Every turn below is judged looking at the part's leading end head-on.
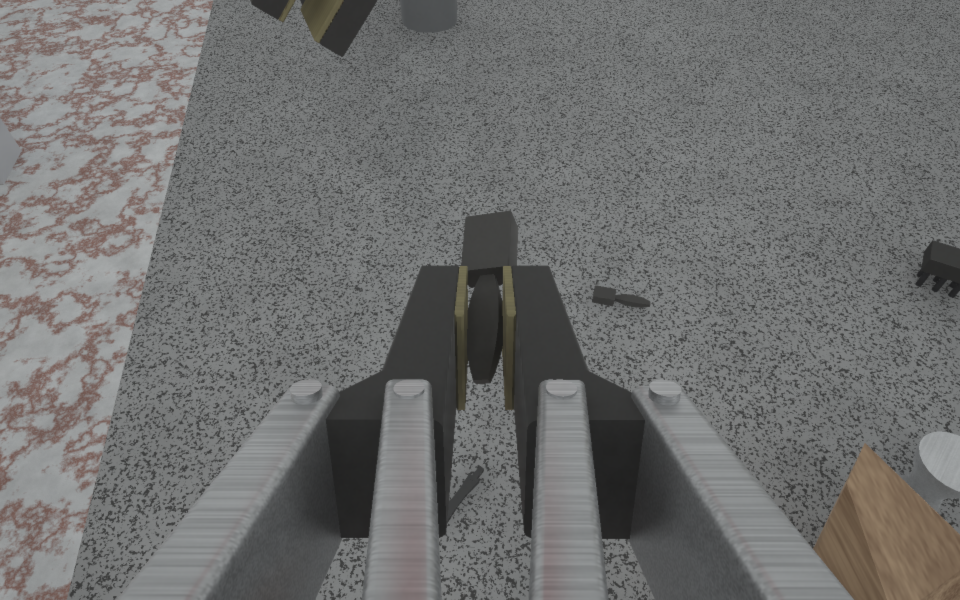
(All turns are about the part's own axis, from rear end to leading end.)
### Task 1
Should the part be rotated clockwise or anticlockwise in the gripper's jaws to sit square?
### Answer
anticlockwise
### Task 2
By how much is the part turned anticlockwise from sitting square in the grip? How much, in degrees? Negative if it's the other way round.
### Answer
-16.4
